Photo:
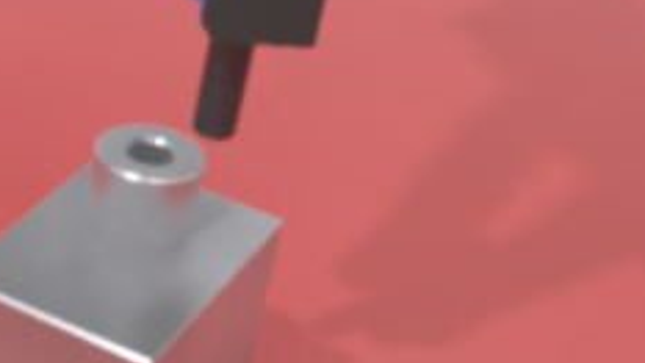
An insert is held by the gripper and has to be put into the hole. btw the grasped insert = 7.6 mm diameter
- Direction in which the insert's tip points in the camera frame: [-0.08, 0.79, 0.60]
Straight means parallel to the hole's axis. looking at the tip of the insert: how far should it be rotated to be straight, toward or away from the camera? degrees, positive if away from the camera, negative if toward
-6°
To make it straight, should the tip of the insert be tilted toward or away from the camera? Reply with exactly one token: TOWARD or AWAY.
TOWARD
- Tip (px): (213, 127)
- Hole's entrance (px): (151, 151)
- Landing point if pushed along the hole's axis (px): (208, 153)
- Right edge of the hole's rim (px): (175, 155)
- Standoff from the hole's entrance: 5.2 mm
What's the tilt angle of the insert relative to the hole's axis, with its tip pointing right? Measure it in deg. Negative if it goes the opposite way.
-1
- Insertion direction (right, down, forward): [-0.08, 0.86, 0.51]
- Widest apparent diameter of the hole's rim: 49 px
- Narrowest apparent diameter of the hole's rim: 24 px
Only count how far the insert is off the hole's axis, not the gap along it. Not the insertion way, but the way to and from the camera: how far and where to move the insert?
2.5 mm closer to the camera
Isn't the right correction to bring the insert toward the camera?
Yes
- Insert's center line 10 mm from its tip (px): (224, 78)
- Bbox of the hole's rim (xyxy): [127, 138, 175, 164]
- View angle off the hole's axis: 60°
